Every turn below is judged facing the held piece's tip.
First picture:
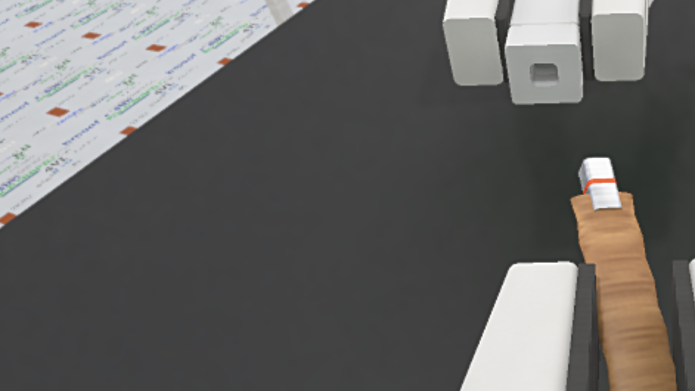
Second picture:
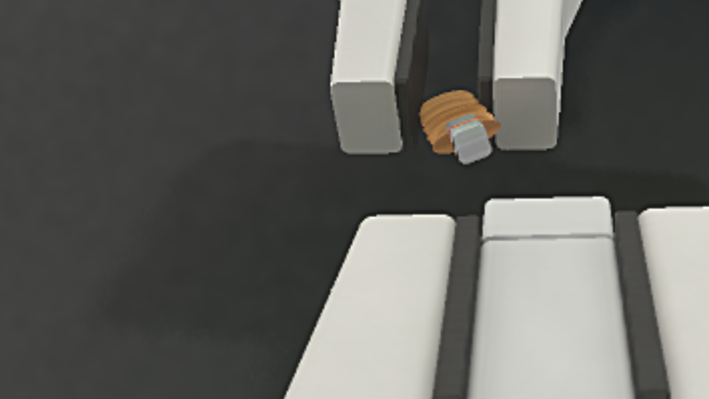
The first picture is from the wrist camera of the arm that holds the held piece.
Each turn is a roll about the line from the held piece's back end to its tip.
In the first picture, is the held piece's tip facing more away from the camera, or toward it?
away
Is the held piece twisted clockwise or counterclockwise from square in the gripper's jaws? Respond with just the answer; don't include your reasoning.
counterclockwise
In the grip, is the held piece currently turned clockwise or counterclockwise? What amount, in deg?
17° counterclockwise
